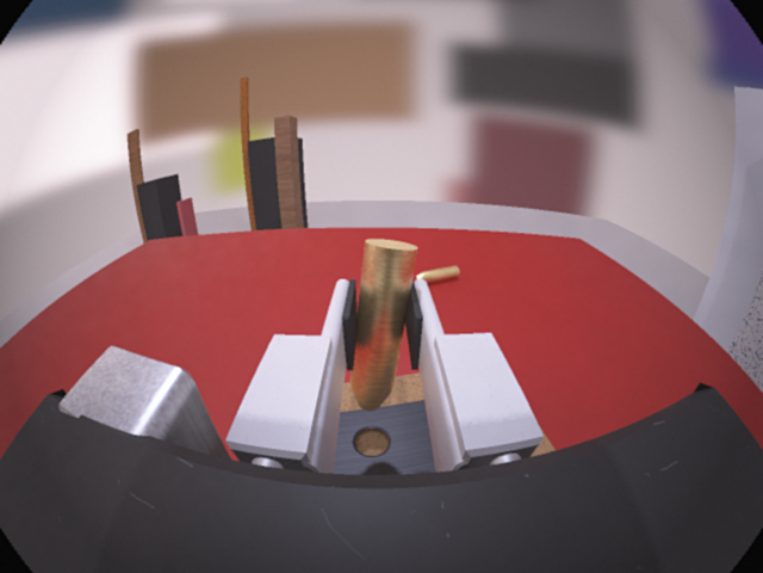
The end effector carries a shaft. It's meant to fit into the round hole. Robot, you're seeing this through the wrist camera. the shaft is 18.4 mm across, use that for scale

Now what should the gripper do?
Swing the shaft's rear end 8.1° left and 8.9° to the near side, pivoting on its lower end. Move the shaft 2.3 mm to the far side. Then push it straight in.
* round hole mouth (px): (371, 441)
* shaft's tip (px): (369, 403)
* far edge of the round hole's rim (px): (371, 427)
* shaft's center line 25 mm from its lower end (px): (375, 358)
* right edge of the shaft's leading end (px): (379, 404)
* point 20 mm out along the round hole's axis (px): (370, 420)
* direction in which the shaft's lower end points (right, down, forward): [-0.13, 0.94, 0.30]
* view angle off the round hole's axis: 31.2°
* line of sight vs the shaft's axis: 48.2°
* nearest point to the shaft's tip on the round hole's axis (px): (369, 400)
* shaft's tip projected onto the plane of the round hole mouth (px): (371, 444)
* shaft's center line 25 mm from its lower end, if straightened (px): (367, 364)
